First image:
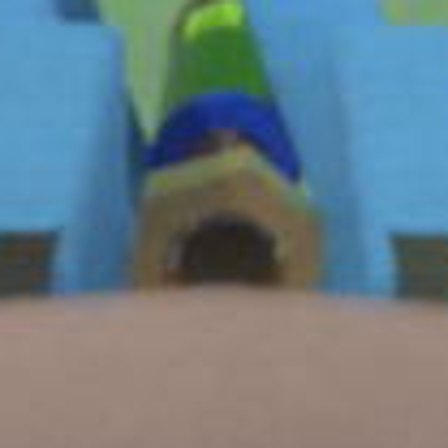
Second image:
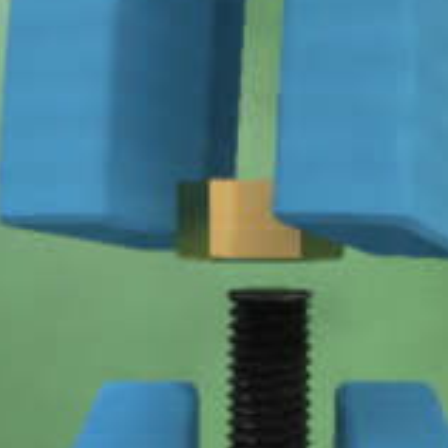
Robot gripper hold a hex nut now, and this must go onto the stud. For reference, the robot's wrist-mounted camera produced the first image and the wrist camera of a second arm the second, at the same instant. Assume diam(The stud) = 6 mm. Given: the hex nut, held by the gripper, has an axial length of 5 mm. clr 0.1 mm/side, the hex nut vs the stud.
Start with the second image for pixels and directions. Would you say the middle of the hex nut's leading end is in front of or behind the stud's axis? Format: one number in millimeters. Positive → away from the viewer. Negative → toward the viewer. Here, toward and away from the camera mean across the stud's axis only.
-2.0

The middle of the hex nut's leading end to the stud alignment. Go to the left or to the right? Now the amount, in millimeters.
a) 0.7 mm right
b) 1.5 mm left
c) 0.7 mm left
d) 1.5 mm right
a

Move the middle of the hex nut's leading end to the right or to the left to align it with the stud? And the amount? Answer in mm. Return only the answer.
0.7 mm right

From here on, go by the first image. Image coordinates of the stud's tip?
x=225, y=266

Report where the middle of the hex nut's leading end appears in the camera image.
x=224, y=241

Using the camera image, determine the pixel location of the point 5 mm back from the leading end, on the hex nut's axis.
x=224, y=269

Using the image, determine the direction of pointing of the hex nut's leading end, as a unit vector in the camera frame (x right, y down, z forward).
[0.01, -0.29, 0.96]

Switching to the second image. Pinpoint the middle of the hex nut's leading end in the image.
x=259, y=259

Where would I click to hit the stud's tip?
x=270, y=290

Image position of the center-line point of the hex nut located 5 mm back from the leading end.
x=260, y=183

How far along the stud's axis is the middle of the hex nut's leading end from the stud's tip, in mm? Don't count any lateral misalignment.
2.2 mm

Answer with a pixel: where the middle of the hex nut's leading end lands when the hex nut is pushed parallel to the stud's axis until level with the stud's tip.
x=259, y=292

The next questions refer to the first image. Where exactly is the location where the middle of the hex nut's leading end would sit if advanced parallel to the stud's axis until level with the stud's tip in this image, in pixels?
x=224, y=229
